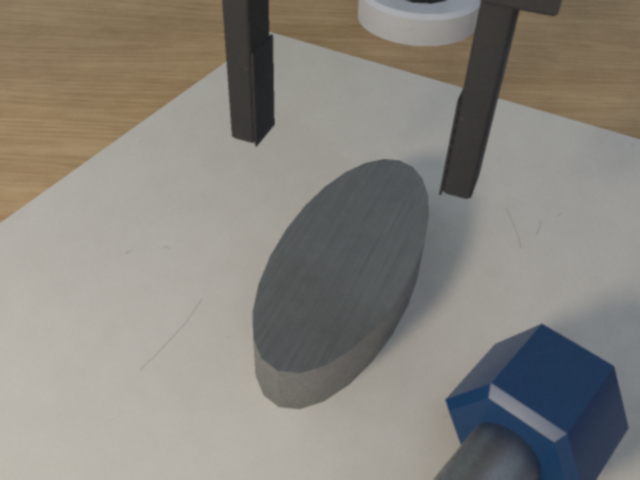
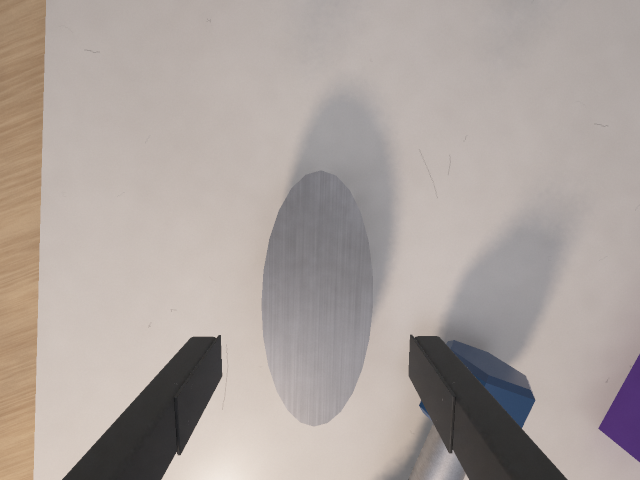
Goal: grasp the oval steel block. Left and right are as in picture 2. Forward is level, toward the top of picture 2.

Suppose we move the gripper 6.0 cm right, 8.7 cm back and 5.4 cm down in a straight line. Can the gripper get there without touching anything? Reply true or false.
false
